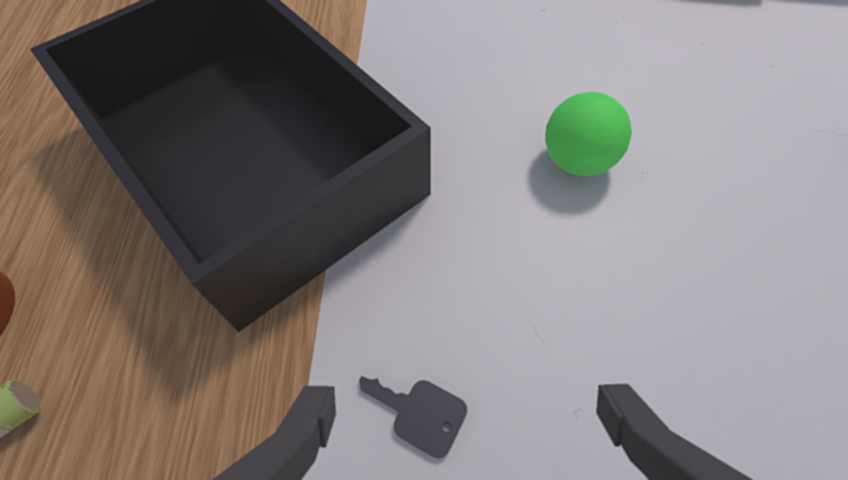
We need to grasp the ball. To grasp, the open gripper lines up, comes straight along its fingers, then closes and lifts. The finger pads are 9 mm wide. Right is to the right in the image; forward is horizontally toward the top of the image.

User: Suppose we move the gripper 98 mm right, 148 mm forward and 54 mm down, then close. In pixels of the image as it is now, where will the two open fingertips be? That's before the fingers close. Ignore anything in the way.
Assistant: [561, 138] and [703, 136]

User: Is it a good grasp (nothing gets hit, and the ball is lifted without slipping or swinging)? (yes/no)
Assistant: no

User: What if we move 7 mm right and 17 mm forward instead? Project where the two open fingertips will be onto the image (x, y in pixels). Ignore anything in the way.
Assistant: [364, 341] and [610, 339]

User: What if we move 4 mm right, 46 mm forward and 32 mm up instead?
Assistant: [344, 205] and [613, 202]

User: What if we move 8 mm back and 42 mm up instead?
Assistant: [299, 392] and [662, 391]

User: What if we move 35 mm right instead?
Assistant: [455, 399] and [717, 398]
